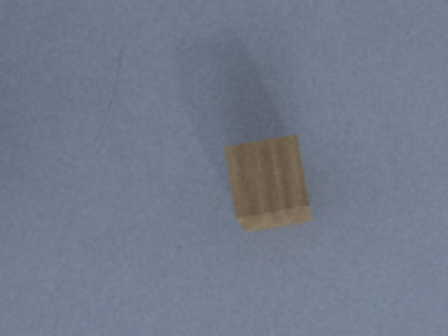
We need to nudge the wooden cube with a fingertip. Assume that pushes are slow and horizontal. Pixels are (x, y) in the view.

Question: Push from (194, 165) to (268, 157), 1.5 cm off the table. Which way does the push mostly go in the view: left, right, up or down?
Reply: right

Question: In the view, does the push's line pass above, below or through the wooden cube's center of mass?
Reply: Above it

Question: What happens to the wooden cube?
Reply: It slides, and turns clockwise by about 30° (seen from above).
